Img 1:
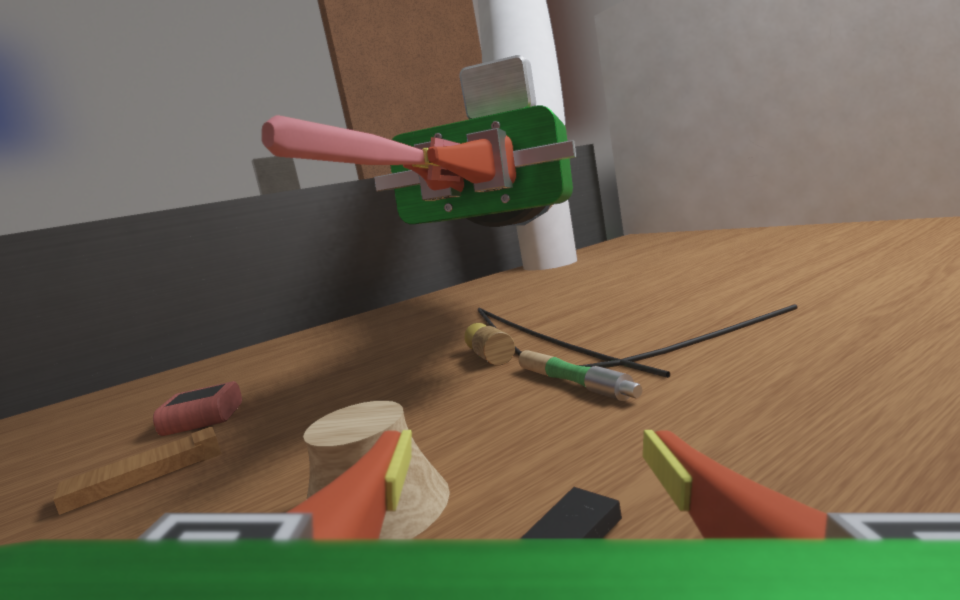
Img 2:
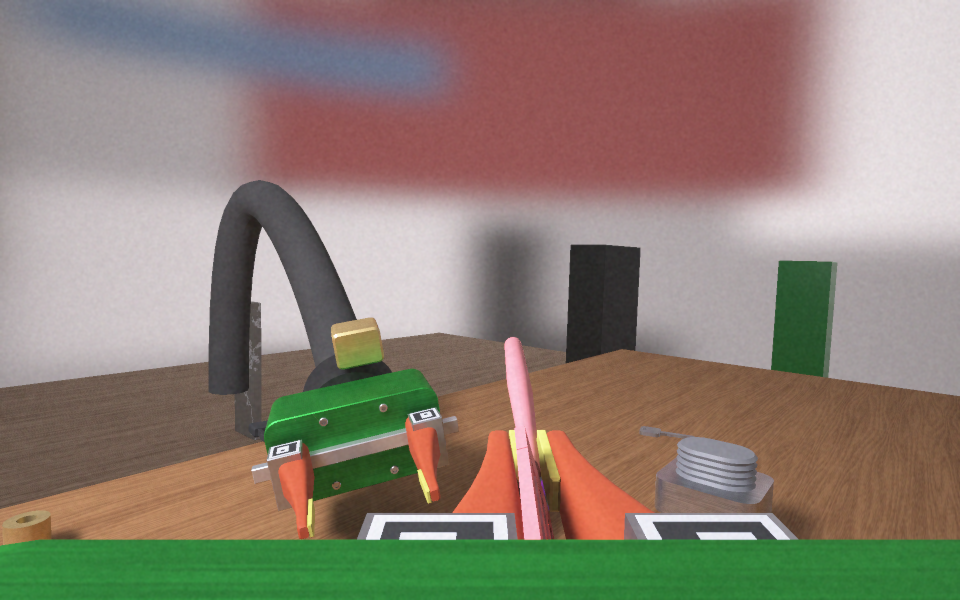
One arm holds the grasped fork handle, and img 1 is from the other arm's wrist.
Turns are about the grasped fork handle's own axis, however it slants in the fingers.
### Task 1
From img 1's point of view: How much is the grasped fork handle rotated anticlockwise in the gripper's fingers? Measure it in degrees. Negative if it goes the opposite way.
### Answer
-16
